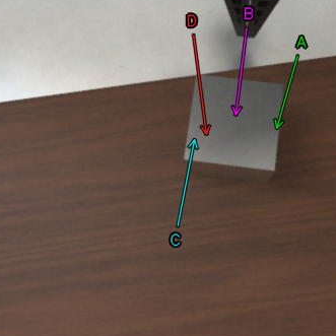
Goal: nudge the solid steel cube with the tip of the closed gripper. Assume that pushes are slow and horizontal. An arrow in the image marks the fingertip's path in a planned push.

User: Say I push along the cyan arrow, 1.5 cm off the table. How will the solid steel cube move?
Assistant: It slides, and turns clockwise by about 30° (seen from above).
